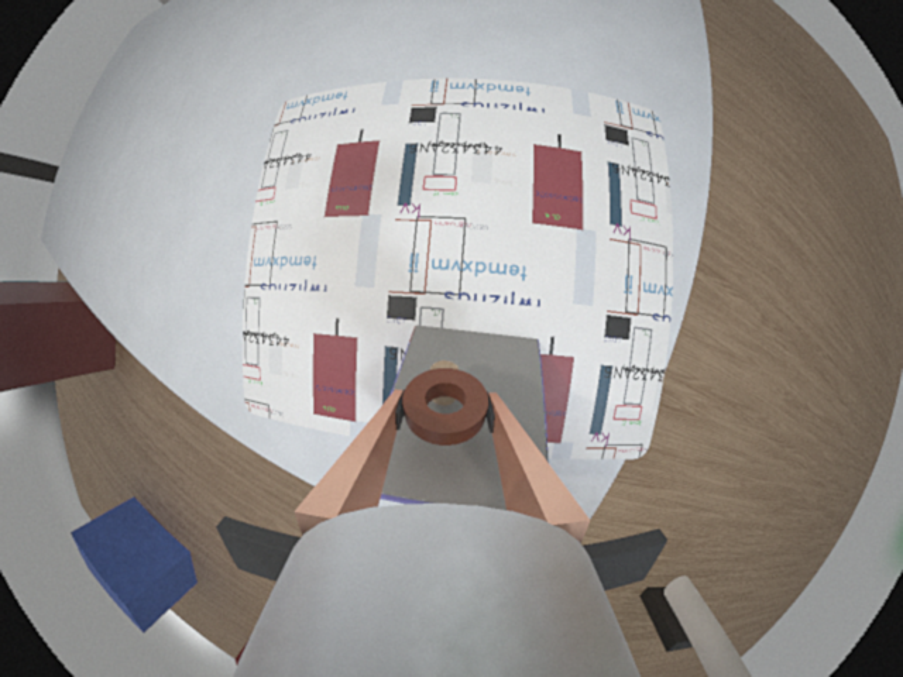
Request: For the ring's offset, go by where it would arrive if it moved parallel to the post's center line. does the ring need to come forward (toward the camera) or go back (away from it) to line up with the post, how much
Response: back, 34.8 mm

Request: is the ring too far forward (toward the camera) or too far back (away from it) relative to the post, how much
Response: too far forward, 34.8 mm
